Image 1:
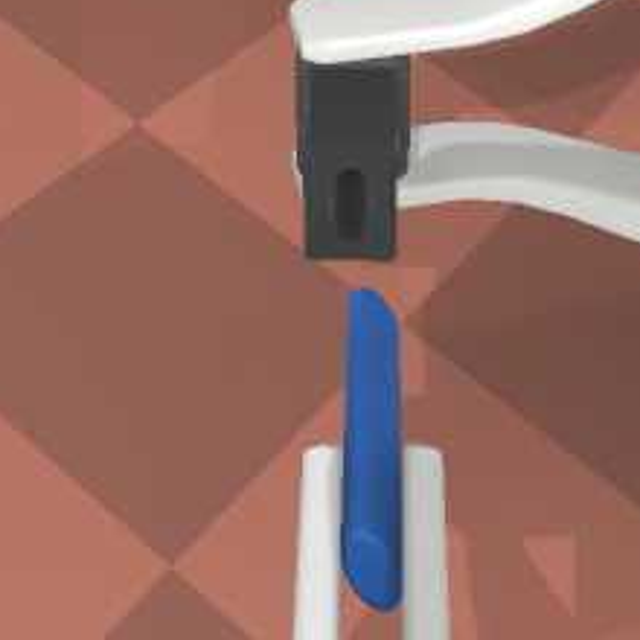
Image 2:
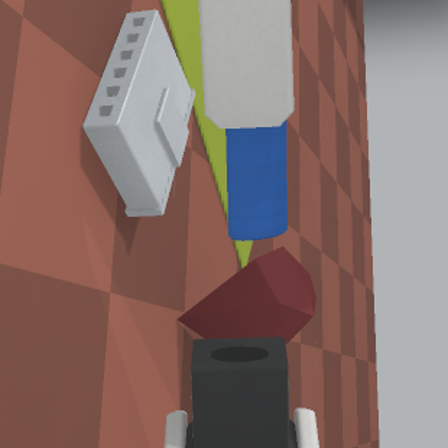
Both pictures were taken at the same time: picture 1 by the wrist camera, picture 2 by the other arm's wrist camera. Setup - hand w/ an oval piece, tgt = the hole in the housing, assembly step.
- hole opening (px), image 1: (350, 205)
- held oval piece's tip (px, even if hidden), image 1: (374, 320)
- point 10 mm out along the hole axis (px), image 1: (348, 272)
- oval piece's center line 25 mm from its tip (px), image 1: (372, 558)
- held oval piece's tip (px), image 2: (258, 235)
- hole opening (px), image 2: (239, 354)
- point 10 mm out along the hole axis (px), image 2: (237, 292)
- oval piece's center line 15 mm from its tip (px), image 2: (256, 132)
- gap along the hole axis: 20 mm
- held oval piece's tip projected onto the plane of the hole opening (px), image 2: (260, 362)
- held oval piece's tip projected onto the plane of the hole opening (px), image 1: (375, 180)

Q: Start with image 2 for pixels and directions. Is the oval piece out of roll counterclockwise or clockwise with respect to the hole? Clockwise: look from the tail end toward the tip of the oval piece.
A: counterclockwise

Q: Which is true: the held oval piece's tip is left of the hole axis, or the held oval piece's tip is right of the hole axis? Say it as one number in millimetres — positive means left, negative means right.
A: -3

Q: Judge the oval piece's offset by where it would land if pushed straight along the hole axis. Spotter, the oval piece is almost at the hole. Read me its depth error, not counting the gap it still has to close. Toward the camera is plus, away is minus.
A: +2 mm

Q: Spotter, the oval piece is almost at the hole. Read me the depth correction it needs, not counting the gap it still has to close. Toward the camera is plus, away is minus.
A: -2 mm

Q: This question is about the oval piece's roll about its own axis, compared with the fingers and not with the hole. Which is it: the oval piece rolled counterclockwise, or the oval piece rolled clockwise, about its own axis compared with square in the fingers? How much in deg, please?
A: counterclockwise, 18°
